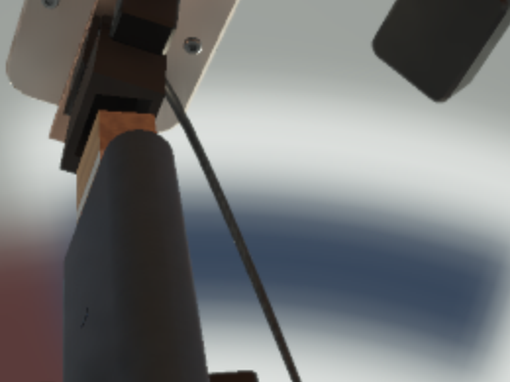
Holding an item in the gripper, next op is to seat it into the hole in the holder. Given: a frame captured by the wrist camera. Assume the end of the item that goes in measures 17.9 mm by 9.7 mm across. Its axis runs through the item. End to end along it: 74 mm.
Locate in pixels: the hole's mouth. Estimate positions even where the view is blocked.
(110, 132)

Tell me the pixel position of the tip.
(112, 146)

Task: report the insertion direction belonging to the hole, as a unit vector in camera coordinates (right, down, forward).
[0.01, -0.56, 0.83]

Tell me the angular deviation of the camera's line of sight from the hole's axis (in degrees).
30

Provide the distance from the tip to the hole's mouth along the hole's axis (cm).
1.17

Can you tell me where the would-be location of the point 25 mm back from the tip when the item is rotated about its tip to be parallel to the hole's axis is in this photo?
(103, 224)

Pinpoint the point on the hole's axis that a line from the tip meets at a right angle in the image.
(106, 163)

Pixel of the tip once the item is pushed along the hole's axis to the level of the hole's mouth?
(116, 116)

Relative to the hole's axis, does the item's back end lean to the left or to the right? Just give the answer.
right

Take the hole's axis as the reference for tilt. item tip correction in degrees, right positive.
5

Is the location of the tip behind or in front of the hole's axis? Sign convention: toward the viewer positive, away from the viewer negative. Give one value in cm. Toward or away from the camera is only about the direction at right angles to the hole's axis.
0.39

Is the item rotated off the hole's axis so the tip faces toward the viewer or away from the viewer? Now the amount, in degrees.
2 deg toward

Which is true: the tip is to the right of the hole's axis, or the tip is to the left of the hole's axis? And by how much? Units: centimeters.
0.07 cm right

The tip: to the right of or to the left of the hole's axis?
right
